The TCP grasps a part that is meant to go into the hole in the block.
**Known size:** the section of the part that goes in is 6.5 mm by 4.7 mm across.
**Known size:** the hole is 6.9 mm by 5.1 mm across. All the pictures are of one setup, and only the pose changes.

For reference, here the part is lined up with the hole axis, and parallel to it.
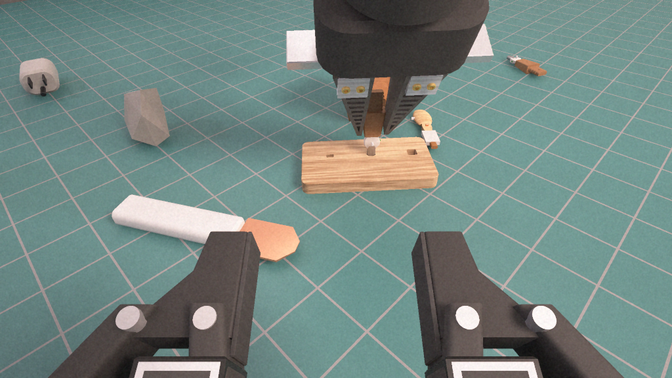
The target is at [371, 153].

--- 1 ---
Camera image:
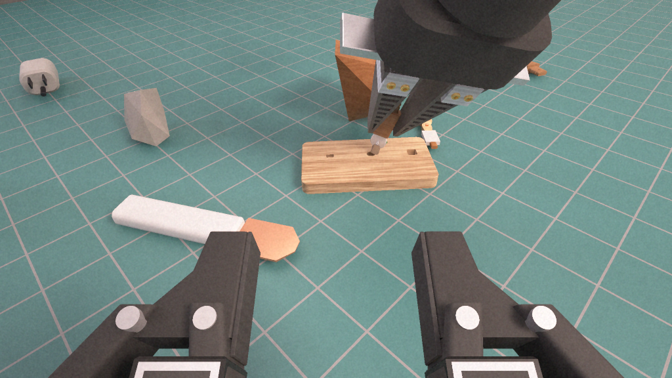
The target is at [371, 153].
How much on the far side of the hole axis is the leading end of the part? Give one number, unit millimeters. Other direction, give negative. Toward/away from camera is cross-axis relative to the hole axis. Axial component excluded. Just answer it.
0.8

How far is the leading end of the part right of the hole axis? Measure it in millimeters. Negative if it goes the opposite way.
2.6

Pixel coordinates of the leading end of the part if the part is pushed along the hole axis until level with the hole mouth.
[374, 153]

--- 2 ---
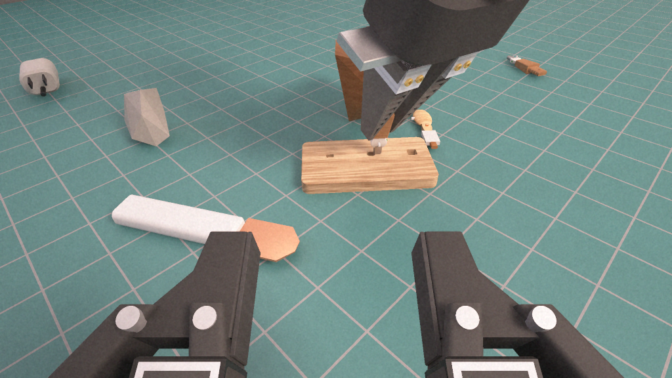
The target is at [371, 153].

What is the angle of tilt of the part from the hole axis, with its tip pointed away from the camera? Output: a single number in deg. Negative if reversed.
9.1

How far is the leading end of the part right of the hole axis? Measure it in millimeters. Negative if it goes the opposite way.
4.8

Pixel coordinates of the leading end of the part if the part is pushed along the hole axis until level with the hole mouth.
[377, 153]

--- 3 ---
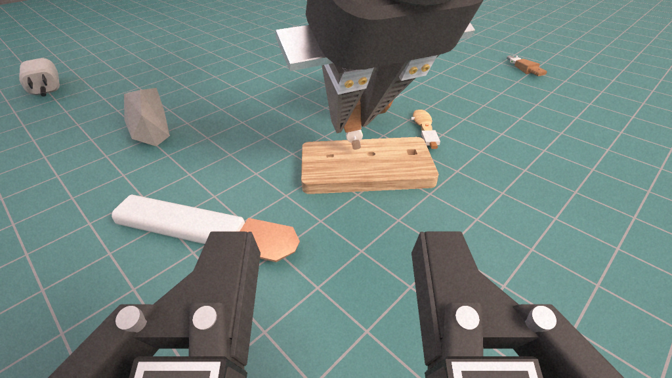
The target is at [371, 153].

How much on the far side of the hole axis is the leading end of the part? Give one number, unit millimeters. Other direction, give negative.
-1.5

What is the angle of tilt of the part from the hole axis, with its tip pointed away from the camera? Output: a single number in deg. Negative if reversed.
1.7

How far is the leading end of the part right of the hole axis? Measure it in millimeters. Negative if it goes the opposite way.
-11.2

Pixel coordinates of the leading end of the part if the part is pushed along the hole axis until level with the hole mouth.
[356, 154]

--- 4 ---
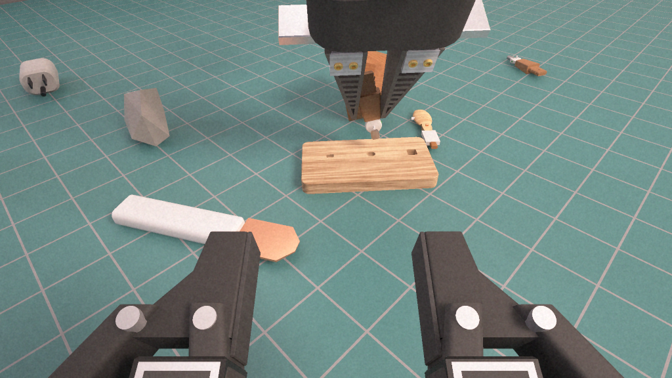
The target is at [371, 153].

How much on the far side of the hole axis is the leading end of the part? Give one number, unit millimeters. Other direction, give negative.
4.5

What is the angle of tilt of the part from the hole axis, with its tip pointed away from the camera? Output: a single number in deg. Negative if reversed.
1.7

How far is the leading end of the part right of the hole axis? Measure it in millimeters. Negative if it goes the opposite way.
2.8

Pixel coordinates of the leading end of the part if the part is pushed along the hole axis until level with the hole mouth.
[374, 150]

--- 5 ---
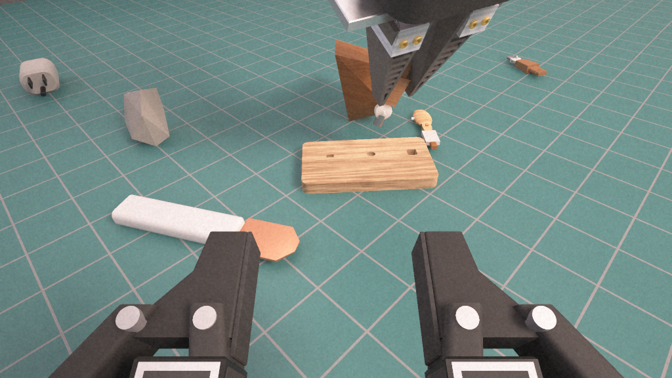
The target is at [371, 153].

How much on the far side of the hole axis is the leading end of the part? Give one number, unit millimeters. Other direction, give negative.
-2.5

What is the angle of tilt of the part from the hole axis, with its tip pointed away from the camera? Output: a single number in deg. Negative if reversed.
-9.5

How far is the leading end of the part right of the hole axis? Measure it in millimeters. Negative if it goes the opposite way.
3.3

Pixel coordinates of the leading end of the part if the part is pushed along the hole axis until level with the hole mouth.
[375, 156]

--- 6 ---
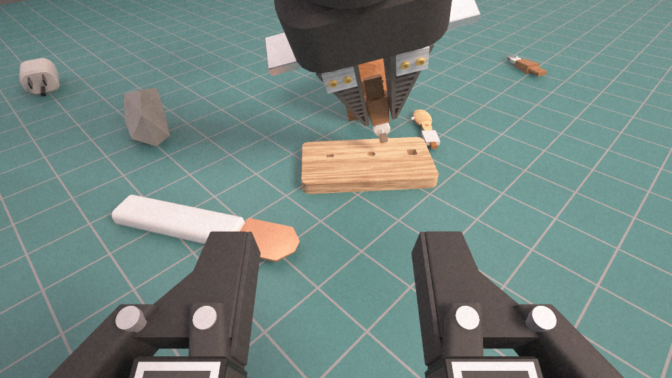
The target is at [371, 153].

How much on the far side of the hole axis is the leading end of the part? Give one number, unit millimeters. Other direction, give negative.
1.5

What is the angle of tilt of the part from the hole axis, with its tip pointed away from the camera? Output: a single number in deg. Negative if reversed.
2.5

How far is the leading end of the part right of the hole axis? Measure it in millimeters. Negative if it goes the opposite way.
9.2

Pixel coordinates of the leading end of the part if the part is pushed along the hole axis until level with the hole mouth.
[382, 153]

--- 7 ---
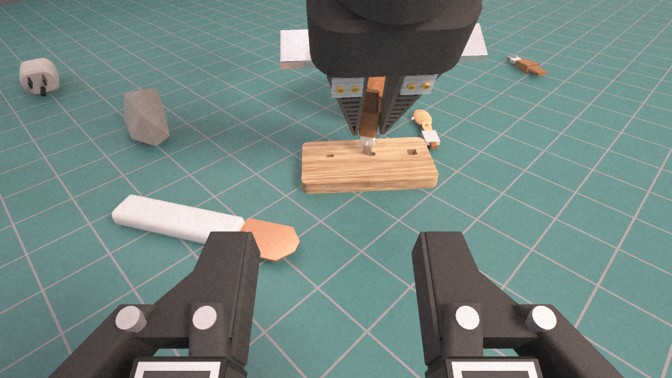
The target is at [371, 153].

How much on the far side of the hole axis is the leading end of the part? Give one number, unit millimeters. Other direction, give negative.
-0.5

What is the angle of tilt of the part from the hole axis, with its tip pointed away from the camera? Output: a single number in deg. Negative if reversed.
0.0

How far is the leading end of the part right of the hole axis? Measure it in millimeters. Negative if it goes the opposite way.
-3.1

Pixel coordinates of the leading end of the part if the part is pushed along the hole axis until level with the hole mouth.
[367, 154]
